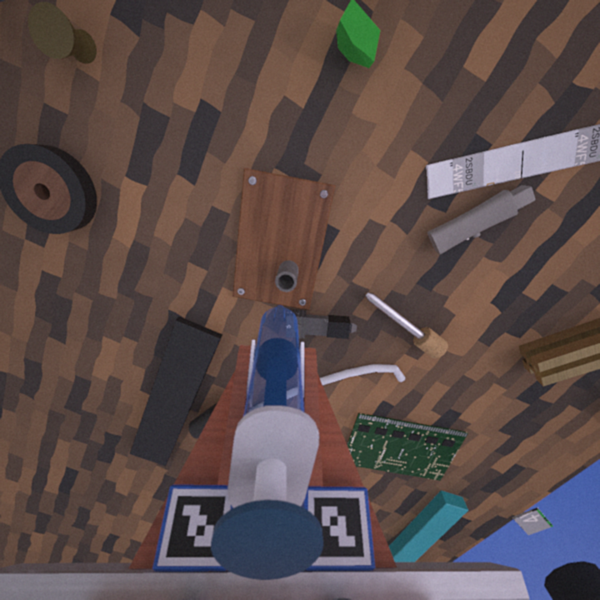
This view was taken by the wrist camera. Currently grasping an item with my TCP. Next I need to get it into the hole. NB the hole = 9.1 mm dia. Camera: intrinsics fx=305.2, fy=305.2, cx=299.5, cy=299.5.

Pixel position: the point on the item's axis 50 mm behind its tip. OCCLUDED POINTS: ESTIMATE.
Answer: (276, 368)
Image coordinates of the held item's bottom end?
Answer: (280, 308)
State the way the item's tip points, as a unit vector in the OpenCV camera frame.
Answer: [-0.04, -0.37, 0.93]
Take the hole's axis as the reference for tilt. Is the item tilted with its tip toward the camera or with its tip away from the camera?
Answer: It's tilted 4° with its tip away from the camera.
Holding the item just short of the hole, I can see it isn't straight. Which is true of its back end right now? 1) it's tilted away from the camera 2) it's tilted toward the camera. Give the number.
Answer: 2
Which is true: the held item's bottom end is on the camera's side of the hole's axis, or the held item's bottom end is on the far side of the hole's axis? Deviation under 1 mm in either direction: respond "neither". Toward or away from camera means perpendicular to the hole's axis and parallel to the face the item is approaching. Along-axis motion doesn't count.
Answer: Far side
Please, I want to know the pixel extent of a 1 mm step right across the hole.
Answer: 1.8
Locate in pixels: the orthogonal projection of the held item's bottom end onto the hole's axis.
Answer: (281, 302)
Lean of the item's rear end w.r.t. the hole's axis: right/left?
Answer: Right
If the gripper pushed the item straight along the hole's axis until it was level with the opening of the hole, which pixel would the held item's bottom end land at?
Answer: (284, 288)
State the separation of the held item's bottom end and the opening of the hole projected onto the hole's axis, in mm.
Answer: 26.2 mm
